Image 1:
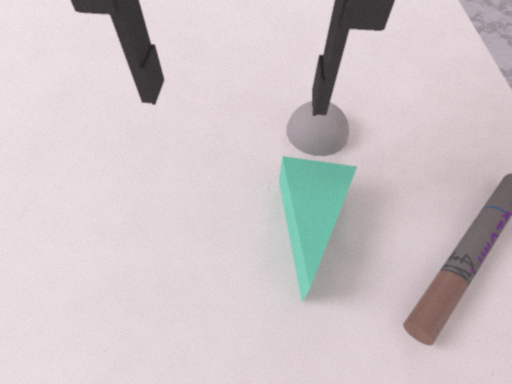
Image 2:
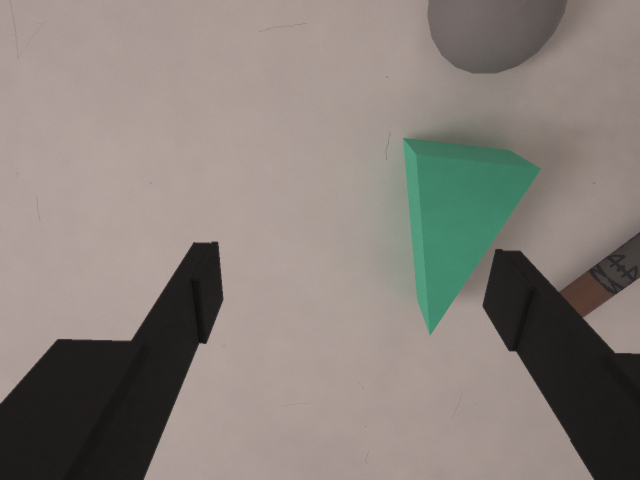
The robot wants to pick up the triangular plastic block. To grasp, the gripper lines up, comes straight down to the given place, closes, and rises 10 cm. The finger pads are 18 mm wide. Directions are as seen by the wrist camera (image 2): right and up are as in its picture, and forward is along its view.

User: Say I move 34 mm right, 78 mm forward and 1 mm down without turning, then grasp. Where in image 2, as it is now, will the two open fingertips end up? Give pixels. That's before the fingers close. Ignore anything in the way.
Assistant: (337, 260) and (494, 264)

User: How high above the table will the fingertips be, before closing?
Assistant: 19 mm

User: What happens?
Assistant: It's held firmly, and lifts cleanly.

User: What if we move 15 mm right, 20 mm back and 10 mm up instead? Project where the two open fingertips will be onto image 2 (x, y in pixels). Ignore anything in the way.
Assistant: (267, 230) and (592, 238)

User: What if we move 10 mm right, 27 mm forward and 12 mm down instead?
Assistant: (270, 302) and (485, 308)

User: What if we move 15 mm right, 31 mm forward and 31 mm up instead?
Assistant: (288, 174) and (496, 179)

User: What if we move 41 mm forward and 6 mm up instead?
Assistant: (248, 245) and (442, 250)
